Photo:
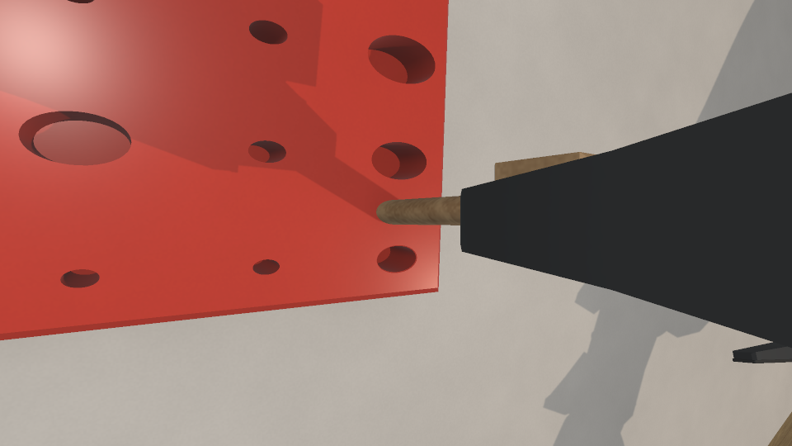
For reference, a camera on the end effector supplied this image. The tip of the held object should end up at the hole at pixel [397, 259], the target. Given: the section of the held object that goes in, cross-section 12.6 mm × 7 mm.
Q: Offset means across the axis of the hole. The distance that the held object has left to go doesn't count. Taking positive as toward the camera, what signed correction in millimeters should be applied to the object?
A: -4.5 mm
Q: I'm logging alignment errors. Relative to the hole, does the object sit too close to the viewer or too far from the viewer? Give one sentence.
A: It sits too close to the viewer.
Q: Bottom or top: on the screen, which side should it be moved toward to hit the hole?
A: bottom
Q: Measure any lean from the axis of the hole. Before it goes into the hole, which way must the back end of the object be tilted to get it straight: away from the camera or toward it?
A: The back end must be tilted 5° toward the camera.
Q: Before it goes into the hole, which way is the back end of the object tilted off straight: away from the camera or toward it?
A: The back end is tilted 5° away from the camera.
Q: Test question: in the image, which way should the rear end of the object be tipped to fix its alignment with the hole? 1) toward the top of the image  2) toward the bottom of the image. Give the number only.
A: 2
